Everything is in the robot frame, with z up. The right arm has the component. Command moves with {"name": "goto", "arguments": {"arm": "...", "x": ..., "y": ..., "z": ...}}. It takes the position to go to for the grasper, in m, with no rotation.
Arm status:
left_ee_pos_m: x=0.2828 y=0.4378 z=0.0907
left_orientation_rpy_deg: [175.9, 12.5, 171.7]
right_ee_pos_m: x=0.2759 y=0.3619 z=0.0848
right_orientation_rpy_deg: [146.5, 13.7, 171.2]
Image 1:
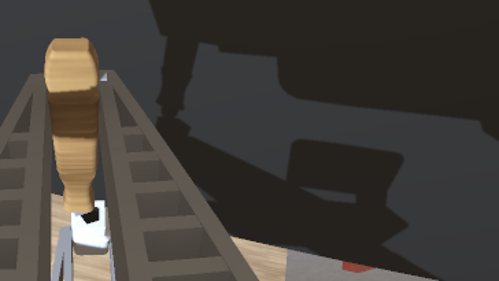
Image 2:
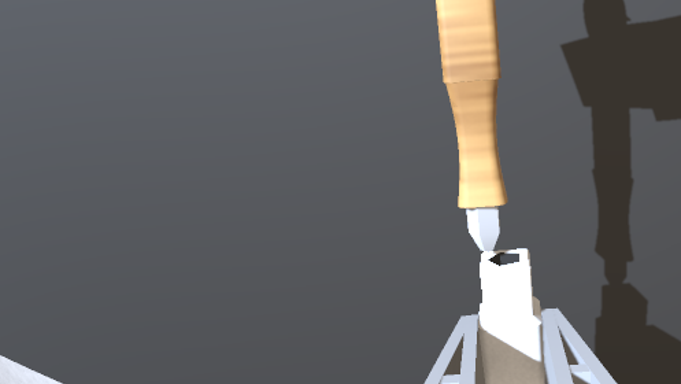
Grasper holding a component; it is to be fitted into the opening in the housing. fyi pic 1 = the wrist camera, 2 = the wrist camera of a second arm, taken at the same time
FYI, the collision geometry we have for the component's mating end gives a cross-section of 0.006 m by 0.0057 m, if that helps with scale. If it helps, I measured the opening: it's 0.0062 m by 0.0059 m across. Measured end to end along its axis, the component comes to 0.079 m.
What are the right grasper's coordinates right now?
x=0.2759 y=0.3619 z=0.0848
